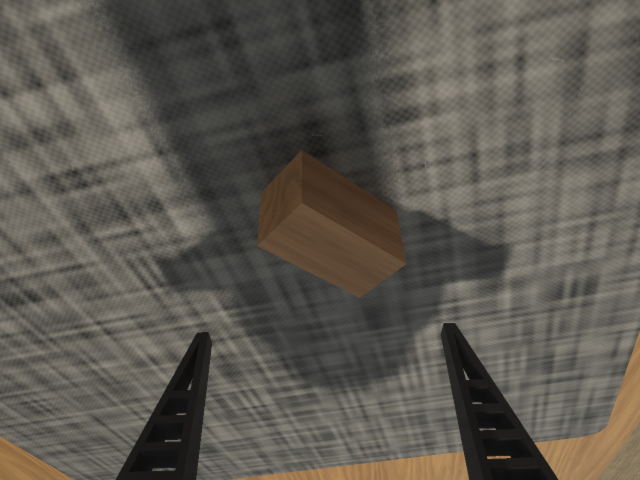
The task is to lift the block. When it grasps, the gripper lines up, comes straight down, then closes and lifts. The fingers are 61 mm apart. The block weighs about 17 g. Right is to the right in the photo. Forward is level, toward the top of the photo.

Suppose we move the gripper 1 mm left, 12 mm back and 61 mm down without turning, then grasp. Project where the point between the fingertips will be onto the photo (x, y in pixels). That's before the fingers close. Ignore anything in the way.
(317, 210)

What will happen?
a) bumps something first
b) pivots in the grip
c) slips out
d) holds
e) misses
d
